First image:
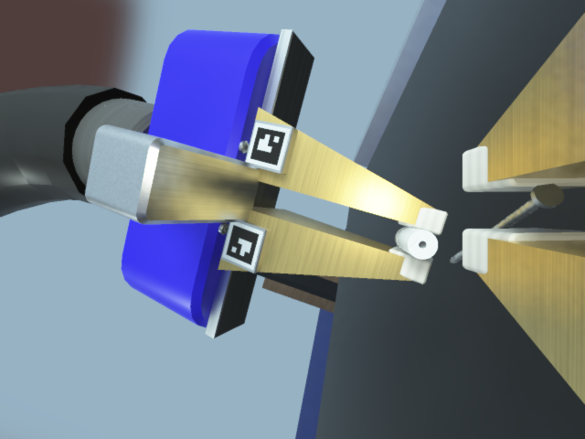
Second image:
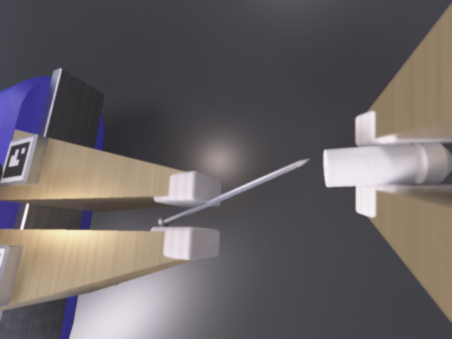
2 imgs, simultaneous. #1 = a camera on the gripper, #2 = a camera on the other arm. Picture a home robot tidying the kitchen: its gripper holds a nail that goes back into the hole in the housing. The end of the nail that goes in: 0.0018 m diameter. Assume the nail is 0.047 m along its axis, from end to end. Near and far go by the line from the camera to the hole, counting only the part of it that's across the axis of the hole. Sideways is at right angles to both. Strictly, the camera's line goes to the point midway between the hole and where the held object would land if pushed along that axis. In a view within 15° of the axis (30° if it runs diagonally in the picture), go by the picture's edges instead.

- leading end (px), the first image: (450, 262)
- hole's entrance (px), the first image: (422, 244)
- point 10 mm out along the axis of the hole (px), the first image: (431, 248)
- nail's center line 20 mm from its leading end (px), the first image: (477, 243)
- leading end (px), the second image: (309, 159)
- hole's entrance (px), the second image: (325, 168)
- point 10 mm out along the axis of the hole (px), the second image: (283, 170)
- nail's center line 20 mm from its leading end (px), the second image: (243, 187)
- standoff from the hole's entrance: 3 mm
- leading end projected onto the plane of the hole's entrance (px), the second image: (322, 158)
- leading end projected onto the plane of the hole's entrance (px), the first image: (446, 260)

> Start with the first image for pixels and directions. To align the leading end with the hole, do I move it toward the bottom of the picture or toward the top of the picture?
up

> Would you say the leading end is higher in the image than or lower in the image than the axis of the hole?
lower

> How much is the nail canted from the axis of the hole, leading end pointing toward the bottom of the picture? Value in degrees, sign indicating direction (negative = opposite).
20

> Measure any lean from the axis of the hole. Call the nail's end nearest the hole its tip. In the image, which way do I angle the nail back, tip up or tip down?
Tip up

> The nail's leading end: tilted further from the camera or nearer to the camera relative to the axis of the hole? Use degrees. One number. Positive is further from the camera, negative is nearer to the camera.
9

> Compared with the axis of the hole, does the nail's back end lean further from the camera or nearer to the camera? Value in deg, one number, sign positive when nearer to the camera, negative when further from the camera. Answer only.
9

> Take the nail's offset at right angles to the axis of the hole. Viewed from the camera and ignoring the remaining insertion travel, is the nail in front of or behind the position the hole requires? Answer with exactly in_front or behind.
behind

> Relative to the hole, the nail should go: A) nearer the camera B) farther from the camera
A

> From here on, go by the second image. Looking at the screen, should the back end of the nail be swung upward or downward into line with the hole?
upward

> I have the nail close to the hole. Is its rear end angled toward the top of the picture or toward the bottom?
Bottom

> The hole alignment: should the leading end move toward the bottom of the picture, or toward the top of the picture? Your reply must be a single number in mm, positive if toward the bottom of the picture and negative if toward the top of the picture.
3

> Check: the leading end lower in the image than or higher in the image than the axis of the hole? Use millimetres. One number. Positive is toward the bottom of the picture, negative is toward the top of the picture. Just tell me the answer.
-3
